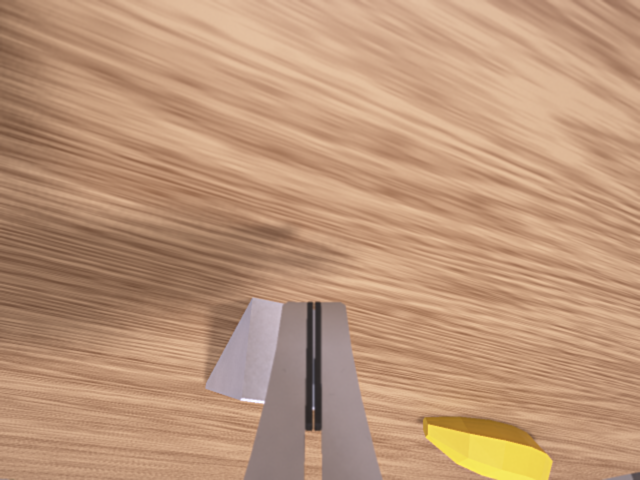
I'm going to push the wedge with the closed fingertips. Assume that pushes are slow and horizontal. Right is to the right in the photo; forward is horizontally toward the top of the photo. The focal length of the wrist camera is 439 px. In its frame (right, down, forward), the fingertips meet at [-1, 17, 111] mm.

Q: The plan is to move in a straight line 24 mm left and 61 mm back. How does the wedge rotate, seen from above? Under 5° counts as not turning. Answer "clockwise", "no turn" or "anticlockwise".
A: anticlockwise

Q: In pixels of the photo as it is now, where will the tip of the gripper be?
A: [249, 391]

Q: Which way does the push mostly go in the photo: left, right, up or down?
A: down

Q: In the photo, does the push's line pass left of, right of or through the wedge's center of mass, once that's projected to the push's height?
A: Left of it
